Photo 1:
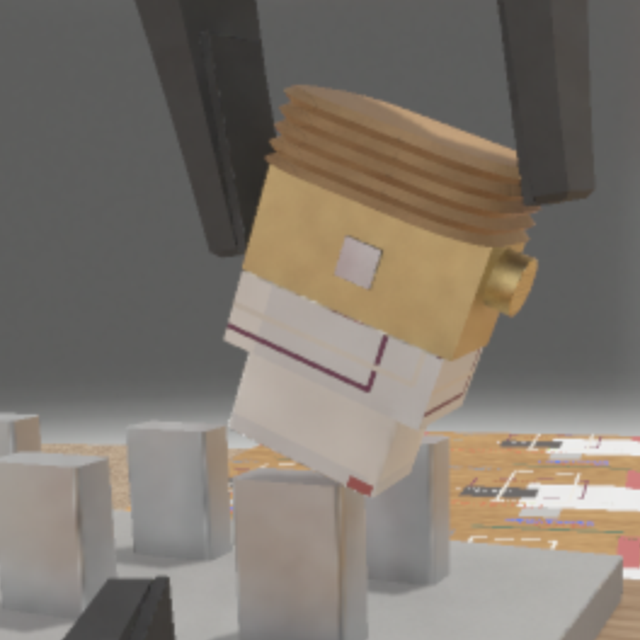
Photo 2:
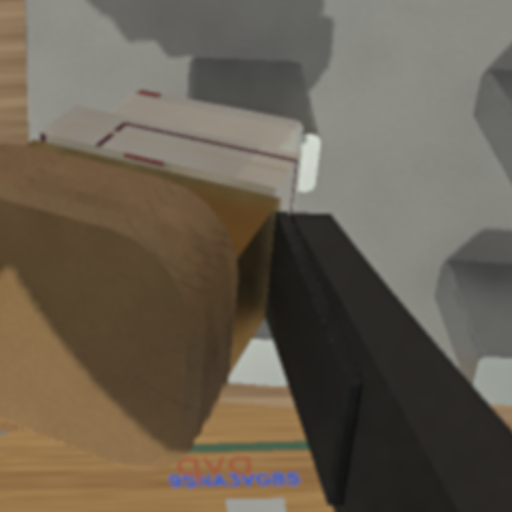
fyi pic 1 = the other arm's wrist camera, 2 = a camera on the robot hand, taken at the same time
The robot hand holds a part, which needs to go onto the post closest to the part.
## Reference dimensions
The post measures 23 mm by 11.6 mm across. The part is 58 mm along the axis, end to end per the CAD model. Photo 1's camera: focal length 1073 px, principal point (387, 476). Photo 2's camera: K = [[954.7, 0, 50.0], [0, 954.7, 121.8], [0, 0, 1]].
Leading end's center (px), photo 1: (320, 450)
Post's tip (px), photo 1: (298, 476)
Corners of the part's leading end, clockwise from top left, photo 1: (225, 427), (275, 407), (411, 473), (371, 500)
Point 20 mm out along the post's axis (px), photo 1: (294, 368)
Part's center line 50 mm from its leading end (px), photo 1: (409, 175)
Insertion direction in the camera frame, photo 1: [0.02, 0.98, 0.20]
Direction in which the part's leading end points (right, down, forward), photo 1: [-0.31, 0.87, 0.38]
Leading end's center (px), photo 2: (213, 152)
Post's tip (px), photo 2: (251, 160)
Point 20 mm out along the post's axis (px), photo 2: (258, 222)
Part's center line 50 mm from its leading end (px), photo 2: (74, 298)
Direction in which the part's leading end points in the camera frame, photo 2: [0.50, -0.35, 0.79]
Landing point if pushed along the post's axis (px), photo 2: (212, 136)
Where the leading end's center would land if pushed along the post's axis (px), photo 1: (321, 483)

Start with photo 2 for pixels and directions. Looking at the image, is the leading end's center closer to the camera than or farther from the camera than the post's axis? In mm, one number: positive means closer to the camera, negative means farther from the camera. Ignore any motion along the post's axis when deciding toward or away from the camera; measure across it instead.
+5.5

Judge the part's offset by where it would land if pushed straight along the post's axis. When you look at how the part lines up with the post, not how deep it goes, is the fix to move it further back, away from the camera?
Yes

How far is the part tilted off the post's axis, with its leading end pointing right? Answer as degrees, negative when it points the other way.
+21

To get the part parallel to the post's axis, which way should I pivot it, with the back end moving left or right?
Right

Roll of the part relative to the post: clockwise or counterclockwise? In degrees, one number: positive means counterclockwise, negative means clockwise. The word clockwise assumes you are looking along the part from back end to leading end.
+1

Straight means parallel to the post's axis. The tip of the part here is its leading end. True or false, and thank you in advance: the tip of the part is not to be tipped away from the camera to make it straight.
True

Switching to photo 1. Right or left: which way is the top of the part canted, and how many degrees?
Right, 18 degrees
